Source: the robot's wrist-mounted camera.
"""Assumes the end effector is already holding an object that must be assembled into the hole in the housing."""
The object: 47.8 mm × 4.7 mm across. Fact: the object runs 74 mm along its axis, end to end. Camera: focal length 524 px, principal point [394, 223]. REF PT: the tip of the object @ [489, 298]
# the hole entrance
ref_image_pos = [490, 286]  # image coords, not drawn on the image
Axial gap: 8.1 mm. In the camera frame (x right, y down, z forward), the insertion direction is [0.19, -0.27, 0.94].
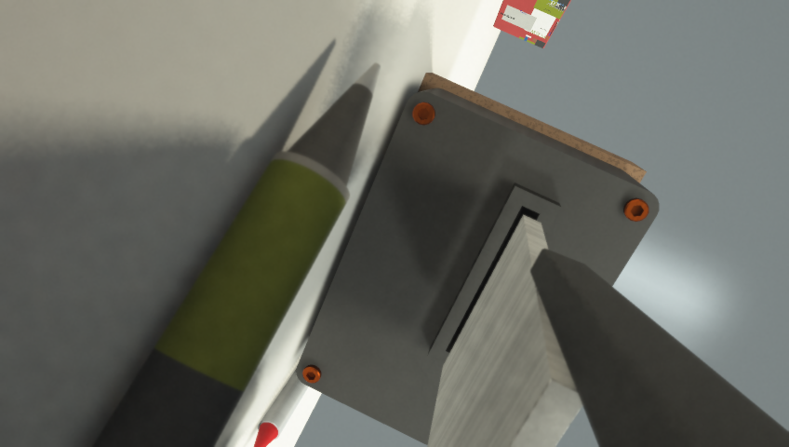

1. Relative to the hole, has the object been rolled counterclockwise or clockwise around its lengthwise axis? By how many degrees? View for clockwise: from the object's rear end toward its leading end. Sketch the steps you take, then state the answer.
Across its leading end, its midline runs from [480, 294] to [497, 302]
Matched to the hole, that would run from [480, 294] to [497, 302]
So it's rolled about 0°
Final answer: 0 degrees
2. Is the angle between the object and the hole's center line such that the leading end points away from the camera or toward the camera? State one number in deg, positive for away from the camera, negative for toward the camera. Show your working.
If it were straight, the object would be seen about 24° from end-on
It's seen about 24° from end-on
Its rear end leans 24 - 24 = 0°
Final answer: 0
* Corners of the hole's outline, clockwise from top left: [522, 205], [539, 213], [461, 358], [445, 350]
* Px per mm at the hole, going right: 3.7
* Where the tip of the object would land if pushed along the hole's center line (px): [489, 286]
